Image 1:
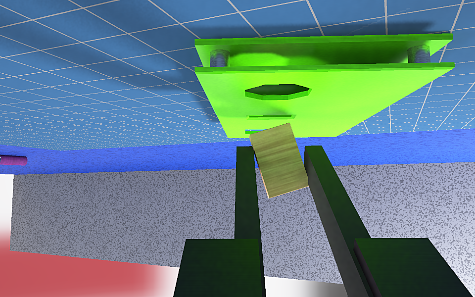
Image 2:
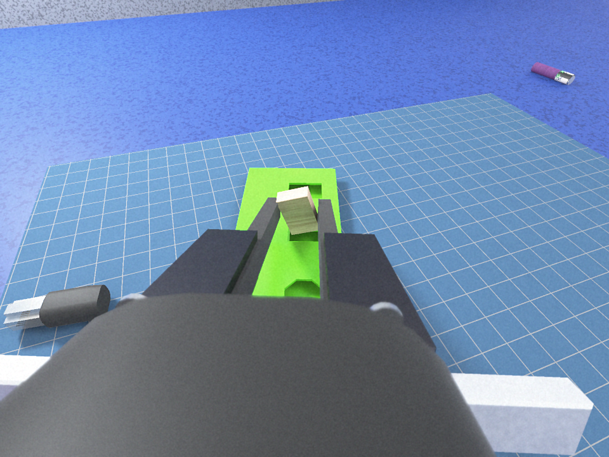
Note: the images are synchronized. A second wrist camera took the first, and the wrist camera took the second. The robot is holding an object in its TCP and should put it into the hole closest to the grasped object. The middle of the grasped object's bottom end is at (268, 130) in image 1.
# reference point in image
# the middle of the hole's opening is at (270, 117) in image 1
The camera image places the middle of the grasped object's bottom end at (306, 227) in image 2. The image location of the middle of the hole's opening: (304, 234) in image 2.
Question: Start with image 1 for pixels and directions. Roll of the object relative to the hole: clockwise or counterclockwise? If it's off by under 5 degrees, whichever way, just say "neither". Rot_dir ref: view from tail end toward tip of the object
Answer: neither
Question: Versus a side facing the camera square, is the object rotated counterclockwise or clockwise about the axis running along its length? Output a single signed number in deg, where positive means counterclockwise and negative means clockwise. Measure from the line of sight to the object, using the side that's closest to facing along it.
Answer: -7
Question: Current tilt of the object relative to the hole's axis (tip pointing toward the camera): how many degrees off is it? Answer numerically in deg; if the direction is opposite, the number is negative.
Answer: -1
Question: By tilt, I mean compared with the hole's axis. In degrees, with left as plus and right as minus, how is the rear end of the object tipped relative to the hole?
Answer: -17°
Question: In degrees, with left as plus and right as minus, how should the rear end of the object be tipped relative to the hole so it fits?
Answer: +17°
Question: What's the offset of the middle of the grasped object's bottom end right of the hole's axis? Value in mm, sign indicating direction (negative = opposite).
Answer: -0.8
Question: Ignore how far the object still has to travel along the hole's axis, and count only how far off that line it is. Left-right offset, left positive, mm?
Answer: 0.8 mm
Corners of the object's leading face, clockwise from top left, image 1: (249, 134), (289, 122), (287, 125), (249, 137)
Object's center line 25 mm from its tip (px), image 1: (288, 191)
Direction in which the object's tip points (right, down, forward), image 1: [-0.29, -0.95, 0.13]
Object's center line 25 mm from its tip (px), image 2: (292, 194)
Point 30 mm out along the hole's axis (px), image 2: (305, 193)
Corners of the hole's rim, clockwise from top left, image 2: (289, 229), (319, 229), (319, 240), (289, 240)
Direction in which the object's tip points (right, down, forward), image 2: [0.28, 0.65, 0.70]
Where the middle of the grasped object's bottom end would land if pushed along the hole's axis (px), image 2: (305, 233)
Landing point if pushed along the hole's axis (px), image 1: (268, 117)
